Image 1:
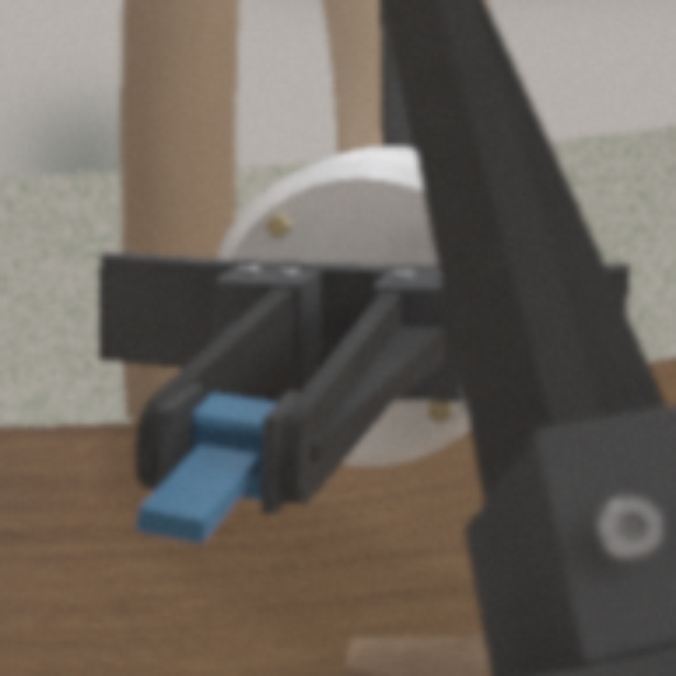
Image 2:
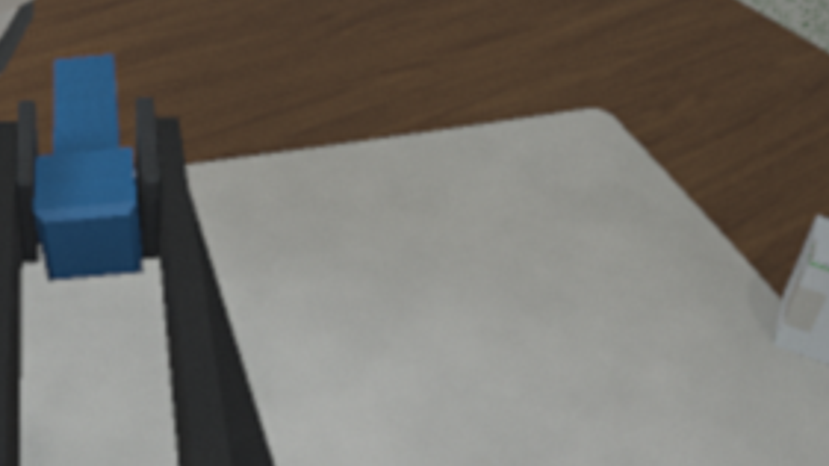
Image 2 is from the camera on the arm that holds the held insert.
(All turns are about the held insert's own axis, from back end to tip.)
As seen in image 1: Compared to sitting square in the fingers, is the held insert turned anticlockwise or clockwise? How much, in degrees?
5 degrees clockwise
